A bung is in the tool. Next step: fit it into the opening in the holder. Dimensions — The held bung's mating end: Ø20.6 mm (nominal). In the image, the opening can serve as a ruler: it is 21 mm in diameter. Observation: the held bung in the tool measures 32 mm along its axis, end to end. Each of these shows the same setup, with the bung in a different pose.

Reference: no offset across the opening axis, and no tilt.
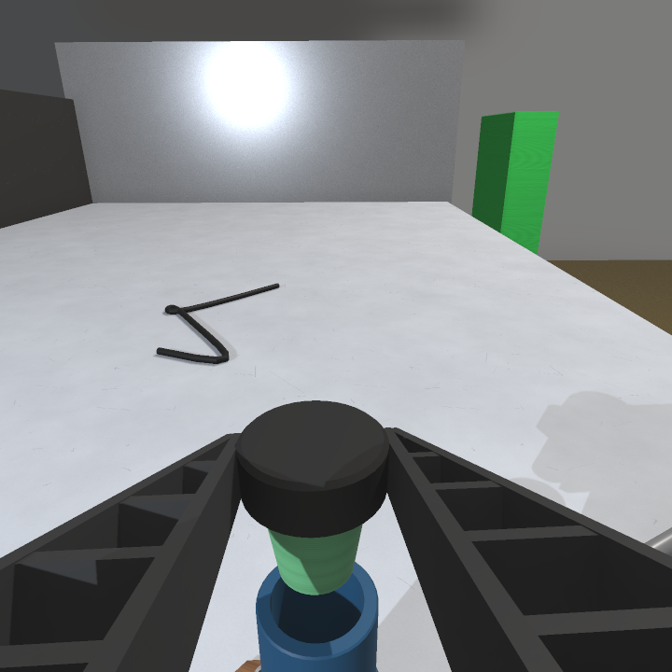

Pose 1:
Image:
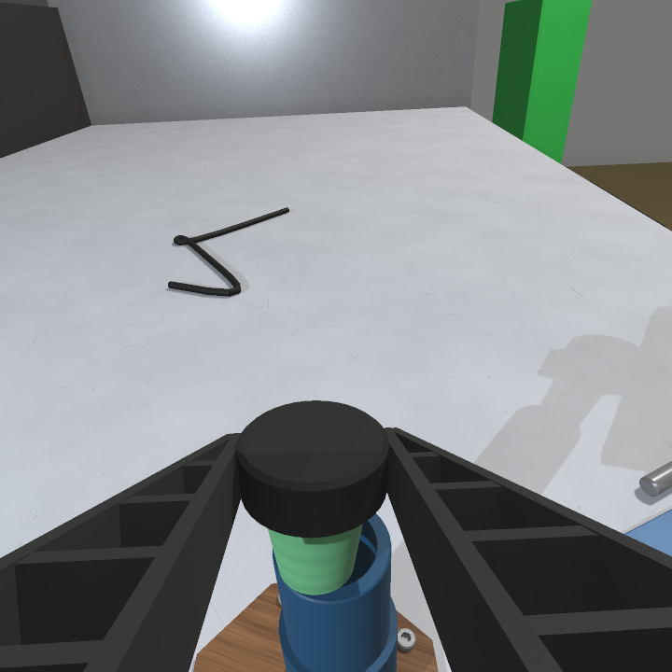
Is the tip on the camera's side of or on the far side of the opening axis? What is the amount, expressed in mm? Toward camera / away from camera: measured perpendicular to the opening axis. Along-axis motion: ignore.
Camera's side, 6.2 mm
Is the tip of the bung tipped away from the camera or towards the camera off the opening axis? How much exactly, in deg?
Towards, 9 degrees
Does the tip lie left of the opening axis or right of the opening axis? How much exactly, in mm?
Left, 3.8 mm
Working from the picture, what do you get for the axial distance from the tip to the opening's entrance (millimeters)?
3.2 mm

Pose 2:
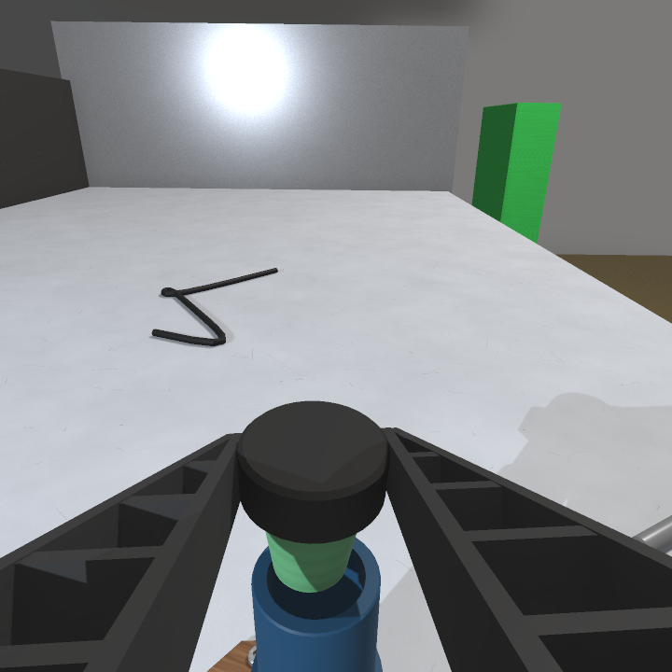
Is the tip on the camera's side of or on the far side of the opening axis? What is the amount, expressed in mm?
Far side, 3.2 mm
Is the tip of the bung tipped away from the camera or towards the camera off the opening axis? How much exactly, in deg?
Away, 3 degrees
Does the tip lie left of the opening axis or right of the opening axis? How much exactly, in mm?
Left, 1.3 mm
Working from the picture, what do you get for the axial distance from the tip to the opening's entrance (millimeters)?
0.8 mm

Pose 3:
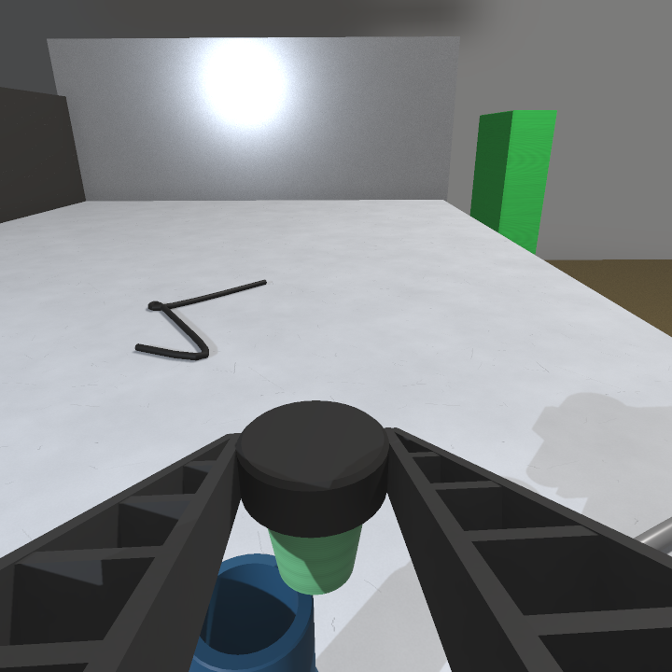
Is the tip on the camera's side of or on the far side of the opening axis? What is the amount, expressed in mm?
Far side, 4.4 mm
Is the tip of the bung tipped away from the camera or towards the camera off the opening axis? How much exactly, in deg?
0 degrees
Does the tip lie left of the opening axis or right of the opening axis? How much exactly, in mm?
Right, 14.9 mm
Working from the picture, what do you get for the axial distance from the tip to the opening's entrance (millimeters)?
4.4 mm
